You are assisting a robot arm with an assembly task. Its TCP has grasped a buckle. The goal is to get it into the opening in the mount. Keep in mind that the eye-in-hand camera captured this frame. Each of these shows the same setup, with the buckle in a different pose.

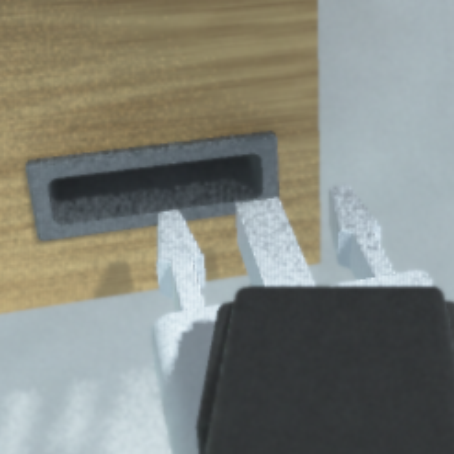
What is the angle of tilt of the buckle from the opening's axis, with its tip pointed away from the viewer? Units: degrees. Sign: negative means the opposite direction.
-6.5
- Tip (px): (256, 217)
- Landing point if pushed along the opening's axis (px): (240, 177)
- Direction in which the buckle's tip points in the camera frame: [-0.30, -0.54, 0.78]

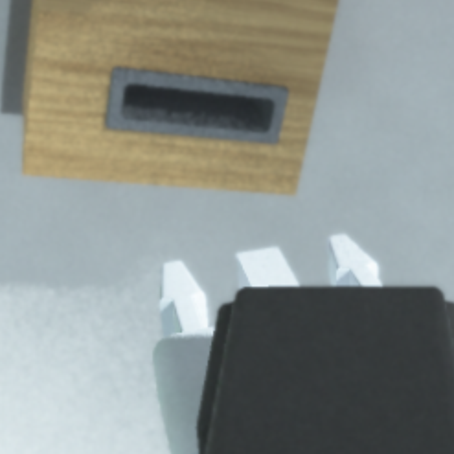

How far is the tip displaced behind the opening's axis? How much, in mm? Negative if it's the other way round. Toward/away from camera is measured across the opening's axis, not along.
-1.9

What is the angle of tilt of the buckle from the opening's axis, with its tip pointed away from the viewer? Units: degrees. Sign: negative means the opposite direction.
4.1
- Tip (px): (257, 269)
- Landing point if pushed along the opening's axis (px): (190, 101)
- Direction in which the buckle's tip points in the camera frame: [-0.31, -0.35, 0.88]

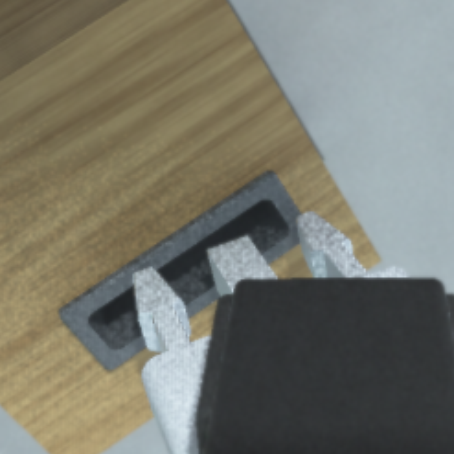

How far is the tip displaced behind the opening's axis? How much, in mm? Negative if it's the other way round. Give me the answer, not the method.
-0.9
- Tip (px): (230, 260)
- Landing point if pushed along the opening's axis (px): (224, 250)
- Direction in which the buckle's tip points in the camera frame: [-0.41, -0.38, 0.83]

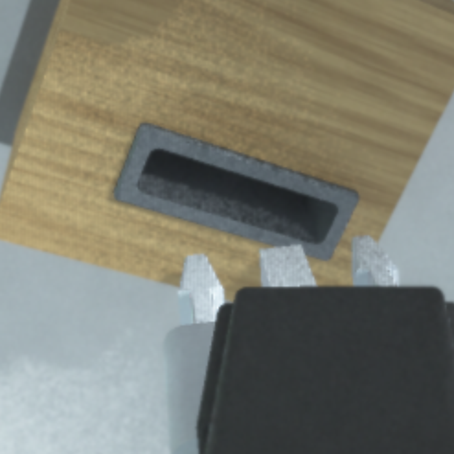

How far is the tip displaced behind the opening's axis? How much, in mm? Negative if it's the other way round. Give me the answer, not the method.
4.8

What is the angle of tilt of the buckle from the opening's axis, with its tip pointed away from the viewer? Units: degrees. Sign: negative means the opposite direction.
4.0
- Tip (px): (280, 266)
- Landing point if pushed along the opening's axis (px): (269, 224)
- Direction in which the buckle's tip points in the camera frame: [-0.22, -0.36, 0.91]

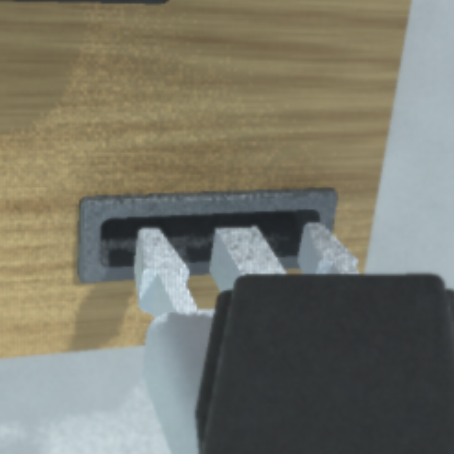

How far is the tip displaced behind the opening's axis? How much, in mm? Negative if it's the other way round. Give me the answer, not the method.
1.7

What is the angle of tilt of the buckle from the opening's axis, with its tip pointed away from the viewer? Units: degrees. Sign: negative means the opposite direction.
-1.5
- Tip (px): (231, 246)
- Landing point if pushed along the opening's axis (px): (230, 243)
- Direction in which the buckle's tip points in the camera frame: [-0.40, -0.45, 0.80]

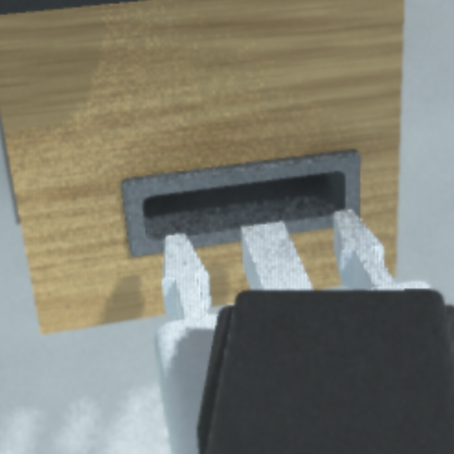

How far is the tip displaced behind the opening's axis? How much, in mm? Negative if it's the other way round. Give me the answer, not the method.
0.0

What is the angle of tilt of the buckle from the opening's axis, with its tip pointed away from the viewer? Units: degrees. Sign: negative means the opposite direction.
0.0
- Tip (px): (262, 242)
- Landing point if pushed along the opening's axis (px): (247, 205)
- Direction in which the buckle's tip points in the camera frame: [-0.28, -0.45, 0.85]

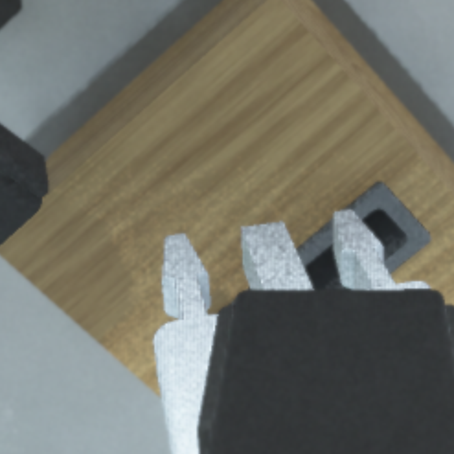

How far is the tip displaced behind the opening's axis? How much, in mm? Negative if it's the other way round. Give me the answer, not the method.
-9.9

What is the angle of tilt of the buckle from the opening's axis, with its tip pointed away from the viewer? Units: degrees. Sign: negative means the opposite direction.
-8.8
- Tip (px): (262, 242)
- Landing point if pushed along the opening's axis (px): (262, 218)
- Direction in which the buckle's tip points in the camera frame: [-0.28, -0.45, 0.85]
